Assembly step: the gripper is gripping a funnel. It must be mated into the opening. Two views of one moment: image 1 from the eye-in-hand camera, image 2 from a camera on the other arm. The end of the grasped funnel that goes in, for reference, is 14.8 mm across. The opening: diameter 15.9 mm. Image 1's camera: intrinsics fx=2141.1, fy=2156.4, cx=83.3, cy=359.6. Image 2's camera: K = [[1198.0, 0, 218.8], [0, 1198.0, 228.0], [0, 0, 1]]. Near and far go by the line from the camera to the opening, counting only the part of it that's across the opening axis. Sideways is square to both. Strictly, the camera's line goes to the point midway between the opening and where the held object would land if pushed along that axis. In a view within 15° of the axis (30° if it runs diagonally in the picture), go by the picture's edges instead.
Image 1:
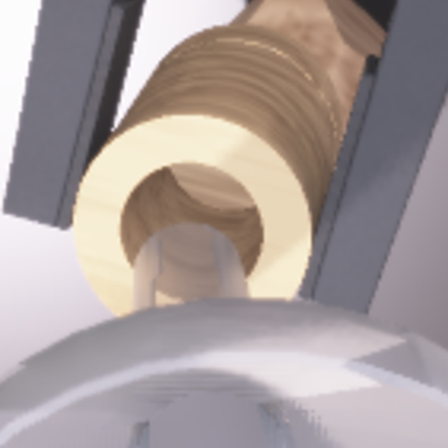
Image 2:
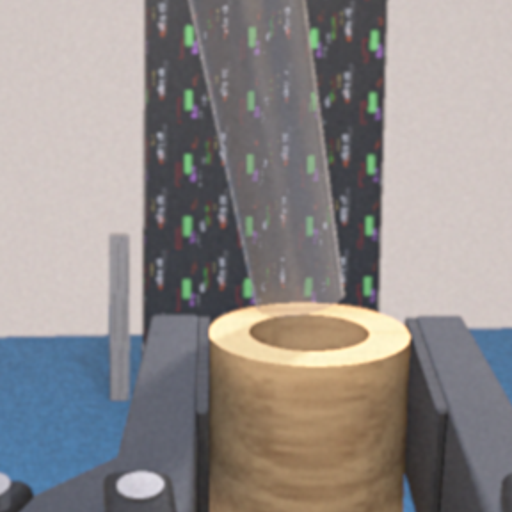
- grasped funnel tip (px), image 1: [187, 274]
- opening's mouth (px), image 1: [191, 232]
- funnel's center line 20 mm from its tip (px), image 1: [196, 342]
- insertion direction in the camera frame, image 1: [0.19, -0.36, 0.91]
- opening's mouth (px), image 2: [309, 332]
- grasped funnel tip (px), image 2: [299, 300]
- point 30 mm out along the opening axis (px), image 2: [313, 104]
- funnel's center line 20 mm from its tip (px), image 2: [274, 156]
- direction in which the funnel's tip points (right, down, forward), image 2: [0.18, 0.95, 0.26]
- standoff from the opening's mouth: 3.3 mm
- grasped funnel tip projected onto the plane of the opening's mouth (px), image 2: [299, 323]
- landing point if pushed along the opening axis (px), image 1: [192, 264]

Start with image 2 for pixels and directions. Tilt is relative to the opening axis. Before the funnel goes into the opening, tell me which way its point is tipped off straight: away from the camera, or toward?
Away

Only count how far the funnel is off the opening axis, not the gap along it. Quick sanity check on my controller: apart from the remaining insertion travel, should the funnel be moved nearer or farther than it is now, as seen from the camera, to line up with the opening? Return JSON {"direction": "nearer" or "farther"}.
{"direction": "nearer"}

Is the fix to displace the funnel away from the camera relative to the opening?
No

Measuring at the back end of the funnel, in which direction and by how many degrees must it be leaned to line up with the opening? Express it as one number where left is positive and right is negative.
-10°

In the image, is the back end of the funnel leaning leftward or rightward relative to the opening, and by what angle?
Leftward, 10°
